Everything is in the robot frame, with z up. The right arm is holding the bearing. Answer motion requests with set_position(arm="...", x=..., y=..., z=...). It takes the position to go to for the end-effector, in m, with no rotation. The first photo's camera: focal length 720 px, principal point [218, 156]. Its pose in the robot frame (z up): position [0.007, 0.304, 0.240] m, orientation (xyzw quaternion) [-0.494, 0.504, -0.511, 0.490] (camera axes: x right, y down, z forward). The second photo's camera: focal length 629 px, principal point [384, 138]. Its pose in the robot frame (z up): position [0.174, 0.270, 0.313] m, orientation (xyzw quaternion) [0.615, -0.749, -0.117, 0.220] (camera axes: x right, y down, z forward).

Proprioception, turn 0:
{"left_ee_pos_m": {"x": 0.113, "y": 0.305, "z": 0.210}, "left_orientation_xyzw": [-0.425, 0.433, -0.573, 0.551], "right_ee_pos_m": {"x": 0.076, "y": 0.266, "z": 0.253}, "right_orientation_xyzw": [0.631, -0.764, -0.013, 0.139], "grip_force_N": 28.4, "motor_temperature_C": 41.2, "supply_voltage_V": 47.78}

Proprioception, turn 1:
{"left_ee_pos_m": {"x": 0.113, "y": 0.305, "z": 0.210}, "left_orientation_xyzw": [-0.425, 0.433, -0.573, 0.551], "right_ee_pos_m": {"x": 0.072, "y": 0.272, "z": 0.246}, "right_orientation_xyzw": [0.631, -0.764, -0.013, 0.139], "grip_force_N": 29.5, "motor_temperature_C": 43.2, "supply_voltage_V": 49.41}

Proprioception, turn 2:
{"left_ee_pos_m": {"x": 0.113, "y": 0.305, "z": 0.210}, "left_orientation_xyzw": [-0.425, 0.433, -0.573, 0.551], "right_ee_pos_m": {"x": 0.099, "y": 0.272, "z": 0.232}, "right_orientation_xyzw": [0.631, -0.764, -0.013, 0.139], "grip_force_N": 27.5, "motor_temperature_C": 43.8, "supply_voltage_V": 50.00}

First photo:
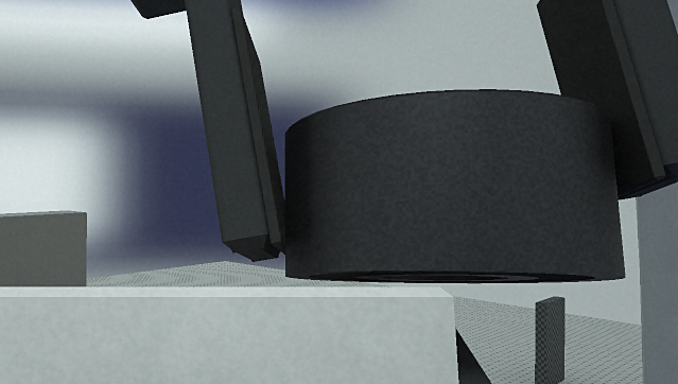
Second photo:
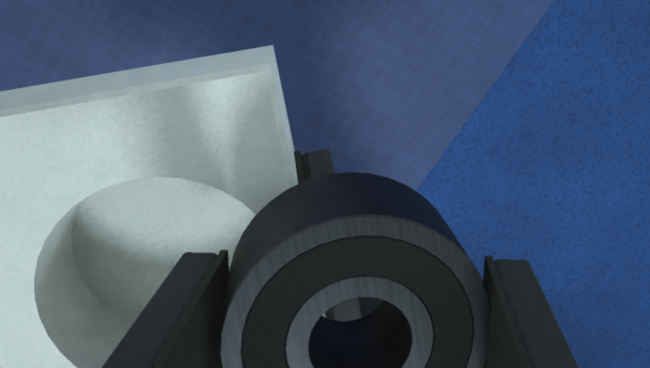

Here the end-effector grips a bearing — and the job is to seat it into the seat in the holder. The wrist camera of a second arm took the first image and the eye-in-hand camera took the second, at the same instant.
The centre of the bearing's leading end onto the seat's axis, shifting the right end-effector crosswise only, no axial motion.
set_position(arm="right", x=0.105, y=0.303, z=0.231)
